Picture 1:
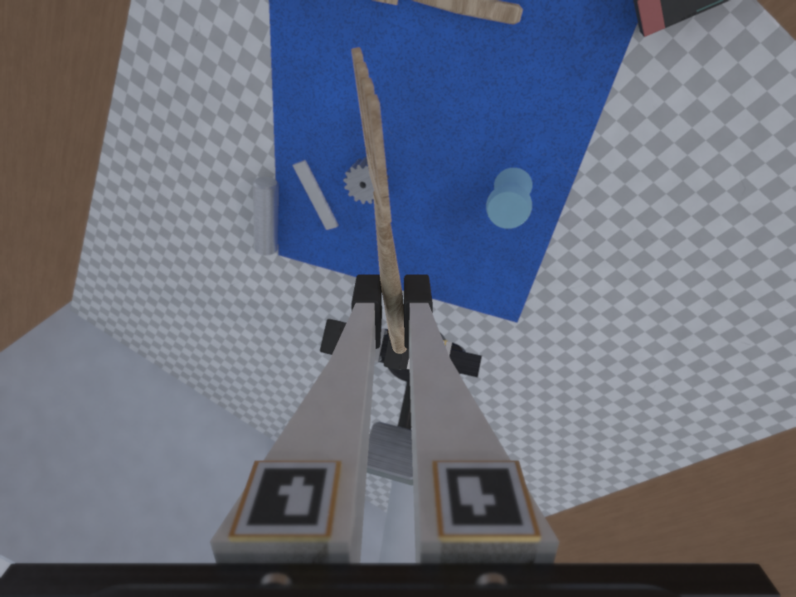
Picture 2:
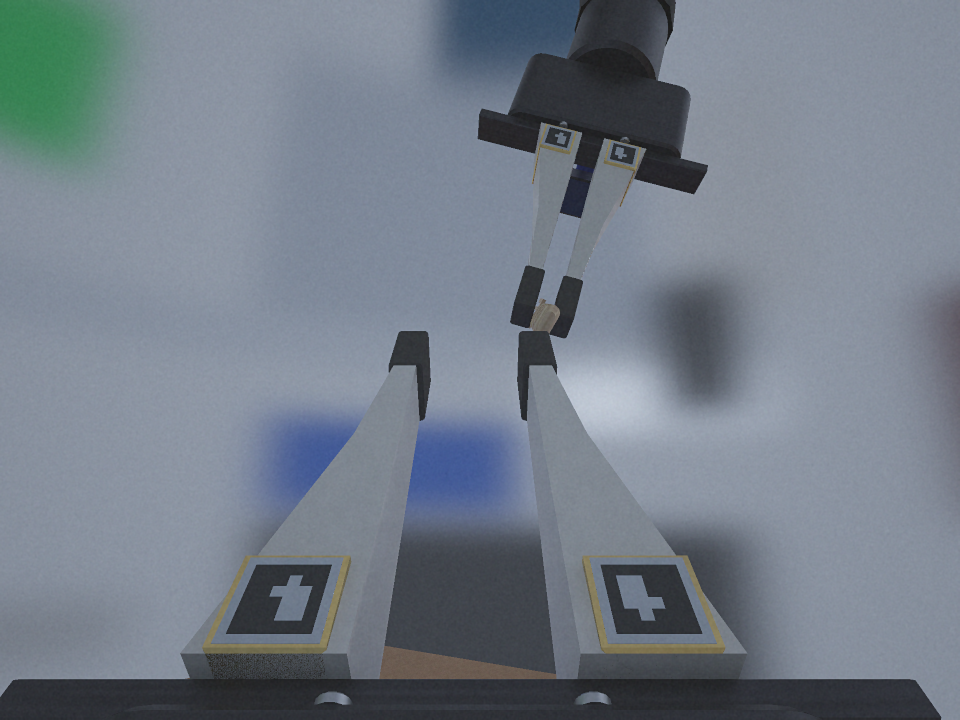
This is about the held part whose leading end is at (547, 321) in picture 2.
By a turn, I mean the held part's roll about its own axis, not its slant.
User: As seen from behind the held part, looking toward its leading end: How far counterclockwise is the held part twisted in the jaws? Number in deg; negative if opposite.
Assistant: 14.2

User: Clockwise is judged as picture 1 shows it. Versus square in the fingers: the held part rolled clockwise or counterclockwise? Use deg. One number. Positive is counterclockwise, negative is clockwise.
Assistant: 14.2

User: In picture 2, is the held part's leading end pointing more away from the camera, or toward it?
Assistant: toward

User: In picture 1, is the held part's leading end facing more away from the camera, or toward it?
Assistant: away

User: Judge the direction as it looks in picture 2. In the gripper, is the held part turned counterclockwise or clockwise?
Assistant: clockwise
